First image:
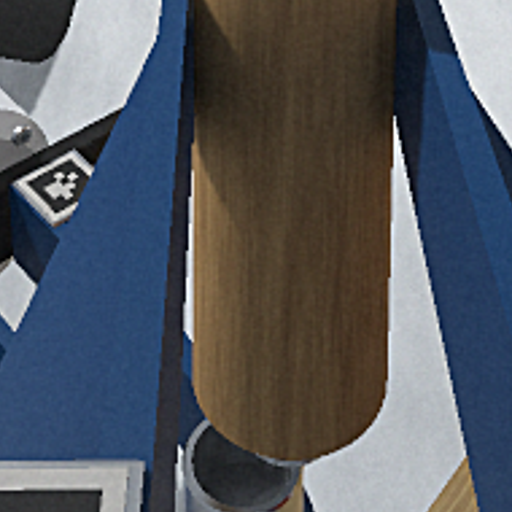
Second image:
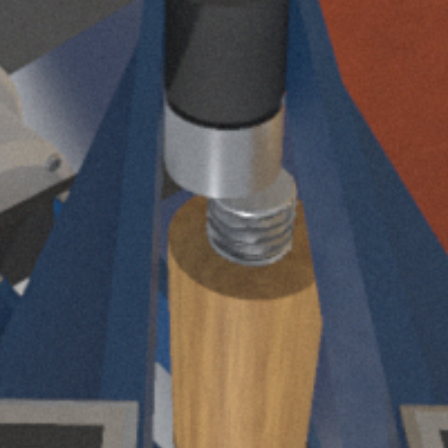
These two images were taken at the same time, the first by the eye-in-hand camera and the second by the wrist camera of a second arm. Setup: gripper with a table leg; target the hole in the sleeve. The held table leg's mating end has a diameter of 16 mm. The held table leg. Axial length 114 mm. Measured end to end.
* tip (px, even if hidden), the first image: [288, 423]
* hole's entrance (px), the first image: [242, 458]
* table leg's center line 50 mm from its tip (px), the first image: [292, 175]
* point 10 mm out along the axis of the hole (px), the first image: [242, 414]
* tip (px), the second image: [252, 183]
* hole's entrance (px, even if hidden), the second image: [222, 162]
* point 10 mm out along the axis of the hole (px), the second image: [221, 211]
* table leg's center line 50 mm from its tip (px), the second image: [241, 393]
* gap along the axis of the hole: 7.6 mm
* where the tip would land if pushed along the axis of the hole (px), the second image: [253, 146]
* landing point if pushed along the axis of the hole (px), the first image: [288, 456]
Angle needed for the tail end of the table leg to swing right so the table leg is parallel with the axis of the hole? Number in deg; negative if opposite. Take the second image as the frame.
+1
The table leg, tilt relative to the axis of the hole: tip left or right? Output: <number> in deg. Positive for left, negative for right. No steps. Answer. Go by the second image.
-1
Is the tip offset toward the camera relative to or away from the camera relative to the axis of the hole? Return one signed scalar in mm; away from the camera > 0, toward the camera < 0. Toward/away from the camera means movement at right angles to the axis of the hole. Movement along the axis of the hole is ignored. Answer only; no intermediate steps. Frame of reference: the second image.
+5.1
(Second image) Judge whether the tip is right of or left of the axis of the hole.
right
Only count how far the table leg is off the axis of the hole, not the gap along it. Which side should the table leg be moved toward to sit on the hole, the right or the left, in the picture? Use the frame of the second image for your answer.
left
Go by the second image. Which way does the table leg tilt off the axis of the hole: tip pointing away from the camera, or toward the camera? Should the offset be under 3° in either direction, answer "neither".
neither
